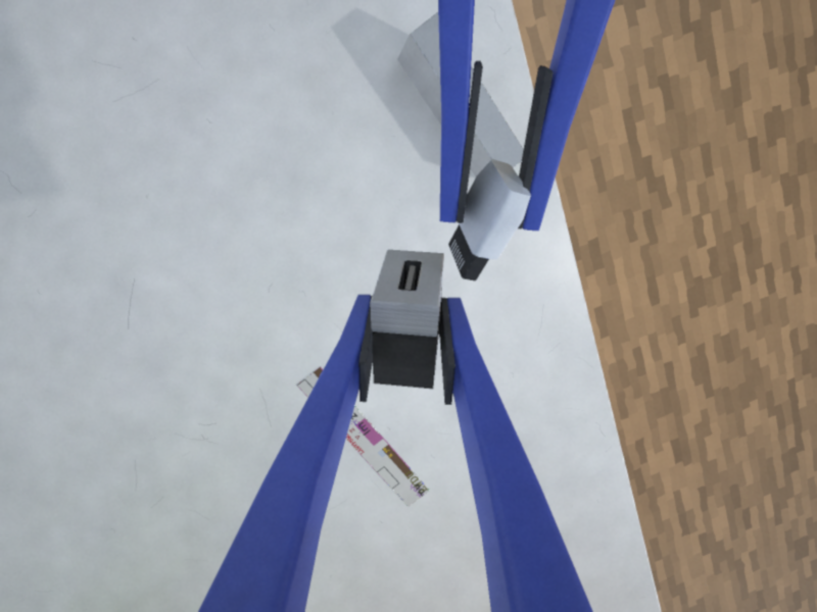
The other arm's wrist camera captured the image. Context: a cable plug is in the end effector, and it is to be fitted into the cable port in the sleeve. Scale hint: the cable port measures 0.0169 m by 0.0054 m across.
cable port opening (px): [410, 274]
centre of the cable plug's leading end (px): [461, 262]
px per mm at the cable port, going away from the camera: 1.8
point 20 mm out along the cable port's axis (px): [411, 211]
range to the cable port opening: 14.0 cm
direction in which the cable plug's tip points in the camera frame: [-0.36, 0.70, 0.61]
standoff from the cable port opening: 2 mm
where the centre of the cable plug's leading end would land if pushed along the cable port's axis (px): [460, 269]
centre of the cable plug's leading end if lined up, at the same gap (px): [410, 267]
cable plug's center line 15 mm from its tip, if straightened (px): [465, 215]

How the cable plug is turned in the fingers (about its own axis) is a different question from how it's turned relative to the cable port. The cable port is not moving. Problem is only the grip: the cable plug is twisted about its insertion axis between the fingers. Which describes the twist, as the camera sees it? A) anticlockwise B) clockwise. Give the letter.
A

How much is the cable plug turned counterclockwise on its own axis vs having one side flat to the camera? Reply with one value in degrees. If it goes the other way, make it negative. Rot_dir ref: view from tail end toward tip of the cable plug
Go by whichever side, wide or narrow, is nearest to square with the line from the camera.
33

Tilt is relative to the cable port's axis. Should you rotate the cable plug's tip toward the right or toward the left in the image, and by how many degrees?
Toward the right, 21°

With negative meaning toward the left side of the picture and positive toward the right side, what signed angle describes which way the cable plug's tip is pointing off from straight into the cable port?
-21°

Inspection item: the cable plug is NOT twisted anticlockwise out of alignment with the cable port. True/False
False

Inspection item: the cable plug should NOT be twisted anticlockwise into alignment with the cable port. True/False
True

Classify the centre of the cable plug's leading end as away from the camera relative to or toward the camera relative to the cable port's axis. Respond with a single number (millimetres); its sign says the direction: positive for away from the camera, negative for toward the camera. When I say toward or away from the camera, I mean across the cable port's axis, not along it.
5

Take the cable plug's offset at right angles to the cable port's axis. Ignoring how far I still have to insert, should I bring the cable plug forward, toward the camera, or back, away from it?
I should bring it forward.

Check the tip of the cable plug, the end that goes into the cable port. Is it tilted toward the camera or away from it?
Away from it
